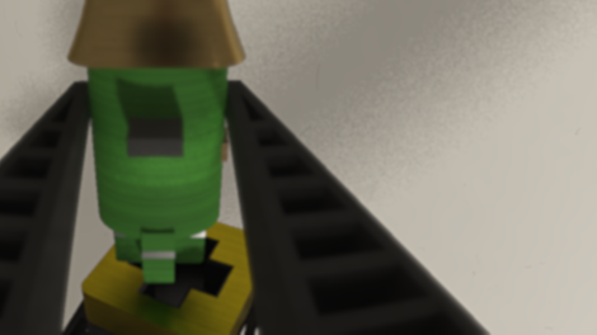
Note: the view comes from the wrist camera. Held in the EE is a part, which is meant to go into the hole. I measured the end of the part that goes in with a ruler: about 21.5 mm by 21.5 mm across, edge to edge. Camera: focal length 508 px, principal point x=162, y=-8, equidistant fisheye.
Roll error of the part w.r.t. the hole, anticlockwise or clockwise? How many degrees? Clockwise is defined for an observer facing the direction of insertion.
26.1° anticlockwise

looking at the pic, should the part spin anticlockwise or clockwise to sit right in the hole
clockwise

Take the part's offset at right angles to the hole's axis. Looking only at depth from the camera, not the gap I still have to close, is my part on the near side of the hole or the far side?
It's on the near side.

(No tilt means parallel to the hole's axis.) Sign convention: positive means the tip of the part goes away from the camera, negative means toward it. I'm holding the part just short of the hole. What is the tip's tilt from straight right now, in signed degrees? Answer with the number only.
-5.3

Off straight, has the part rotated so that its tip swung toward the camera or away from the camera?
Toward the camera

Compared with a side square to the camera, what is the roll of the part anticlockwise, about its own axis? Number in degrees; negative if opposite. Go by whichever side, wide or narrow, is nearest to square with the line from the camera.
-1.8

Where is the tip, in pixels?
x=159, y=253

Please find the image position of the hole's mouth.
x=180, y=265

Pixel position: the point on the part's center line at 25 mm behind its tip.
x=158, y=176

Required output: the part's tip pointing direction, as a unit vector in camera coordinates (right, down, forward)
[0.01, 0.96, 0.27]

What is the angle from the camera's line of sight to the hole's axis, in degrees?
38.2

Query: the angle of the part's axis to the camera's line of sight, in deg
44.9

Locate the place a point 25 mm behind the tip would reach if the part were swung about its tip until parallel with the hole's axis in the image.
x=159, y=183

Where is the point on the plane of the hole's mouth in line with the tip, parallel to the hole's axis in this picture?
x=159, y=274

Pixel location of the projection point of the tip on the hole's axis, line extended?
x=181, y=244
